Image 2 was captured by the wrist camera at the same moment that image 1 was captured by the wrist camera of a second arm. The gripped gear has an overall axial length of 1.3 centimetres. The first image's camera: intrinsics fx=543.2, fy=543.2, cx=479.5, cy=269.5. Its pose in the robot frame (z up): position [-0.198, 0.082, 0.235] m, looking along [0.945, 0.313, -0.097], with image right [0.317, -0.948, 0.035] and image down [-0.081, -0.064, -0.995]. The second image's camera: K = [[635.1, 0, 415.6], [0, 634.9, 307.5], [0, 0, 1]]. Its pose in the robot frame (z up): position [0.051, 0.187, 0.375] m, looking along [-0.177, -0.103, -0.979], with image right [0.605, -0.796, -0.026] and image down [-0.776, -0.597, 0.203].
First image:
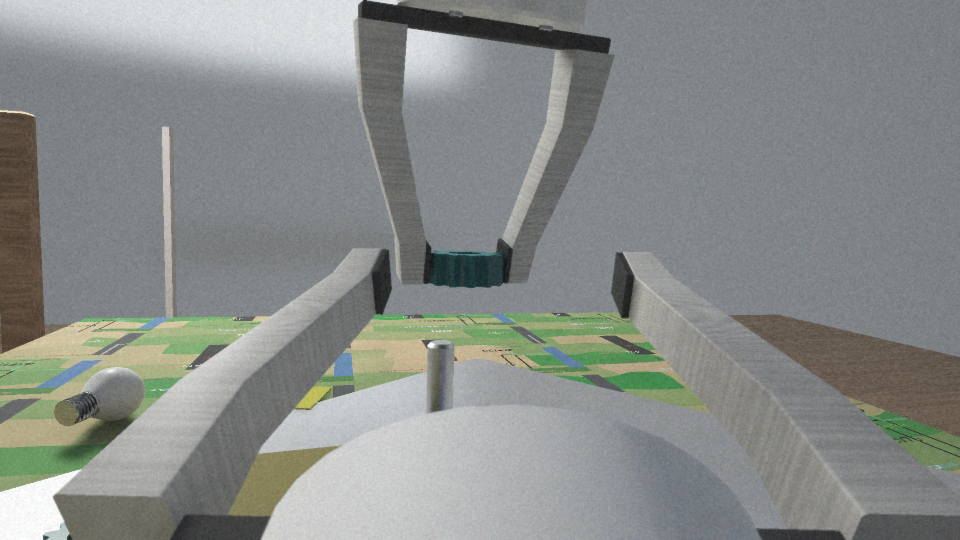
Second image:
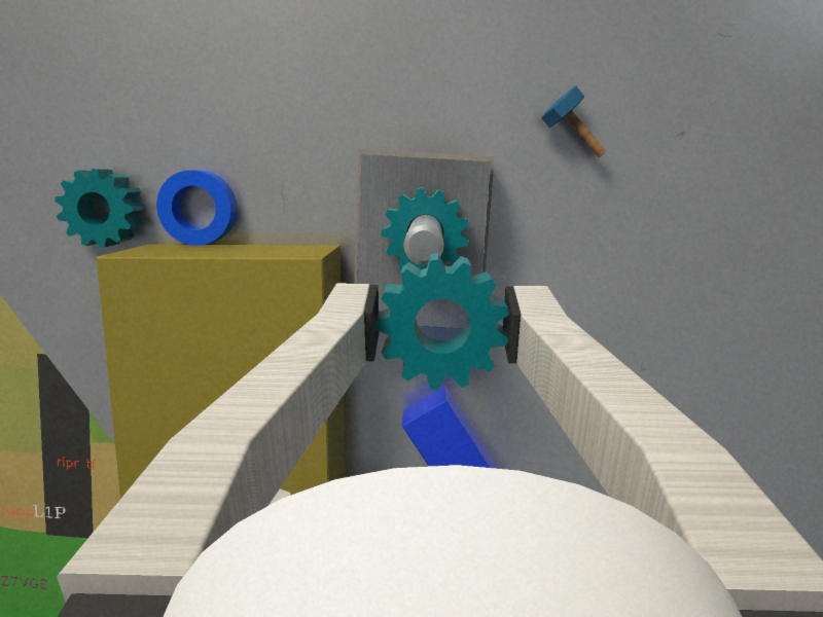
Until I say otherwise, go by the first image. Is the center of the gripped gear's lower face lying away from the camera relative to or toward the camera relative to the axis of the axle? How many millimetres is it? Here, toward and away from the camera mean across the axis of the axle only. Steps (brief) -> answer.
Leading end at (464, 282), axle at (441, 342)
Gap along the axis ≈ 29.8 mm
Pushed straight on, it lands at (461, 349)
Its miss has a component of 7.2 px toward the camera
Scale that way ≈ 0.53 px/mm
Offset = 7.2 / 0.53 = 13.6 mm
Answer: 13.6 mm toward

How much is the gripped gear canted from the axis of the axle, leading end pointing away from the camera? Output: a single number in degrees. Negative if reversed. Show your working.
If it were straight, the gripped gear would be seen about 83° from end-on
It's seen about 83° from end-on
Its back end leans 83 - 83 = 0°
Answer: 0

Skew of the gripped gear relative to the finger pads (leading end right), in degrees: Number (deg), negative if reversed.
0

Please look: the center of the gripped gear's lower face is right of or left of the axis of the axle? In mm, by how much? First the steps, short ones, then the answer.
Leading end at (464, 282), axle at (441, 342)
Gap along the axis ≈ 29.8 mm
Pushed straight on, it lands at (461, 349)
Its miss has a component of 21.0 px right
Scale that way ≈ 2.21 px/mm
Offset = 21.0 / 2.21 = 9.5 mm
Answer: 9.5 mm right
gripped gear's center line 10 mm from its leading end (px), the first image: (464, 260)
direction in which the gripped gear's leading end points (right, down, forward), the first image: [-0.03, 0.99, 0.10]
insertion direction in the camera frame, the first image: [-0.03, 0.99, 0.10]
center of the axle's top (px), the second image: (423, 245)
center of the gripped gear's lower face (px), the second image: (441, 315)
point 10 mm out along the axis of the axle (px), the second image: (423, 249)
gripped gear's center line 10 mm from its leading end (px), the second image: (442, 323)
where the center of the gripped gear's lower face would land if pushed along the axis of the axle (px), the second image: (440, 295)
